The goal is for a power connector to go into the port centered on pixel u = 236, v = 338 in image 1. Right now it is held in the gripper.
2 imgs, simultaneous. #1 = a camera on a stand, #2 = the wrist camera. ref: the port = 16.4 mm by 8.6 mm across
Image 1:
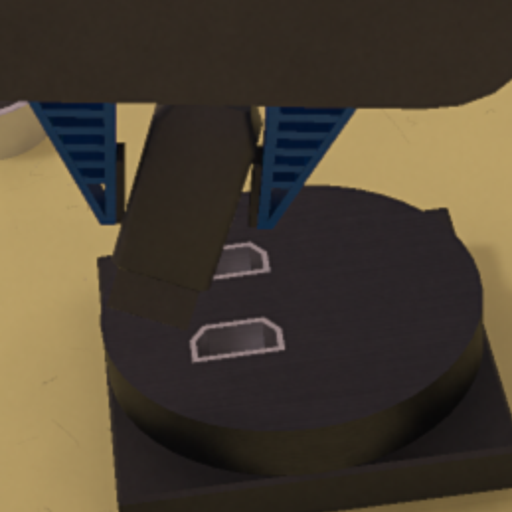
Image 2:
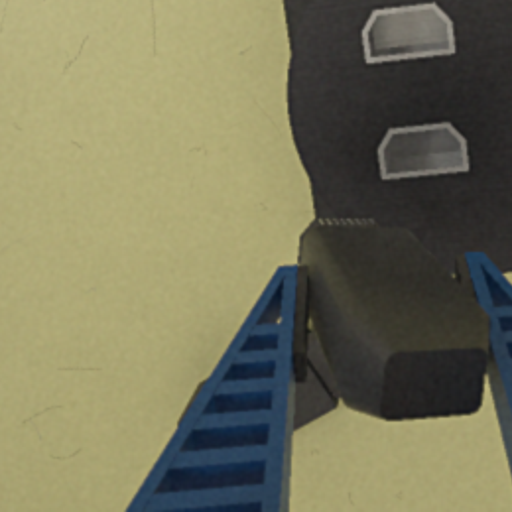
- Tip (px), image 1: [150, 307]
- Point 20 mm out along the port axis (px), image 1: [226, 262]
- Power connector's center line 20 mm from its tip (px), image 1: [175, 224]
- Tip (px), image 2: [341, 239]
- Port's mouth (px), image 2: [422, 150]
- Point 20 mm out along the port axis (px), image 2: [420, 183]
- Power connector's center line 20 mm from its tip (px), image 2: [369, 283]
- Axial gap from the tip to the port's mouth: 19.3 mm
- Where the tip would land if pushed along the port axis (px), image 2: [353, 201]
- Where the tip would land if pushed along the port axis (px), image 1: [161, 380]
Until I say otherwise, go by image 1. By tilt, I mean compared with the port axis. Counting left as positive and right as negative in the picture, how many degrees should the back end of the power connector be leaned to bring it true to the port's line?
21°
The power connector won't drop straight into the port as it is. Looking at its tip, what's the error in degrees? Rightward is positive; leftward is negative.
-21°
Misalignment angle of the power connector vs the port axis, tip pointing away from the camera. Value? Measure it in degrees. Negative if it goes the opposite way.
-1
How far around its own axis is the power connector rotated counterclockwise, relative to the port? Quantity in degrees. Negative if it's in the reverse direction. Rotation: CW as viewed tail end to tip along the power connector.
-14
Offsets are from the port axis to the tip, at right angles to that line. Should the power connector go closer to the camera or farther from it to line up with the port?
Farther
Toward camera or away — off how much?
9.6 mm toward the camera.
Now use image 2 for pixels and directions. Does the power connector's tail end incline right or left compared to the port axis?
Right
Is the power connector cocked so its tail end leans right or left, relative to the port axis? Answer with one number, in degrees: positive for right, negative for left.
19
